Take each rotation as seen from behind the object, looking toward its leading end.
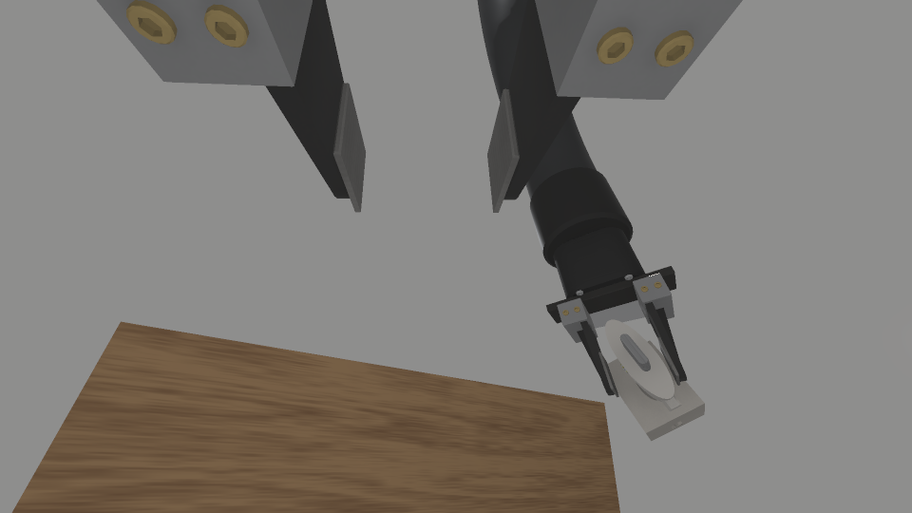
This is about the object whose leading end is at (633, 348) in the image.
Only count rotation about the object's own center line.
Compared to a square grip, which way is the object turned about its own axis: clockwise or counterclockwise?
Clockwise

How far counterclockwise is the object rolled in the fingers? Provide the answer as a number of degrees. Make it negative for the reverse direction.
-16.2
